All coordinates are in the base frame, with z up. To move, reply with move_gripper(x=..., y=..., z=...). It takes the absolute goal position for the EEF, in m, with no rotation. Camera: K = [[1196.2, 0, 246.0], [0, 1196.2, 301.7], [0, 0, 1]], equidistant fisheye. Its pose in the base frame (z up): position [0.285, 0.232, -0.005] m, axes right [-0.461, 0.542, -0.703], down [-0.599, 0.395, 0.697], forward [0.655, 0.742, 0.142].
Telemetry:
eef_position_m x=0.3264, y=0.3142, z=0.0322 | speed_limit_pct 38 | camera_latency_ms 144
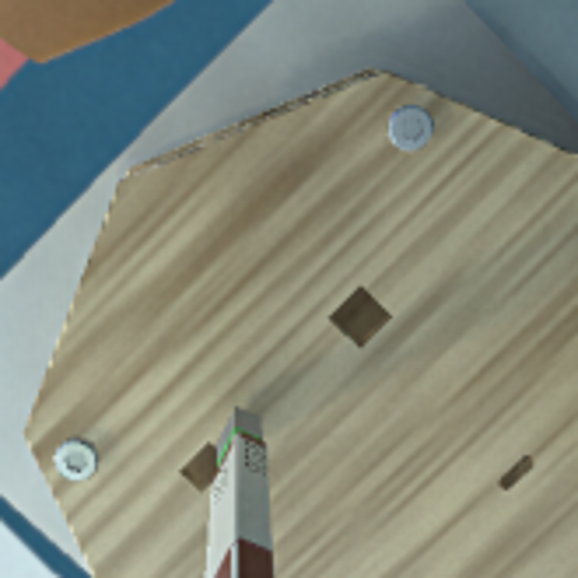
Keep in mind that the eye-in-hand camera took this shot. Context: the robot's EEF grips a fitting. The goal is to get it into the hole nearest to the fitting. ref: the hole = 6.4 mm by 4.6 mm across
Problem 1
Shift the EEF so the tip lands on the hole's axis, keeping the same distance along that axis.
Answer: move_gripper(x=0.3258, y=0.3149, z=0.0401)

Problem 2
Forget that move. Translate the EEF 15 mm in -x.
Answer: move_gripper(x=0.3114, y=0.3142, z=0.0322)
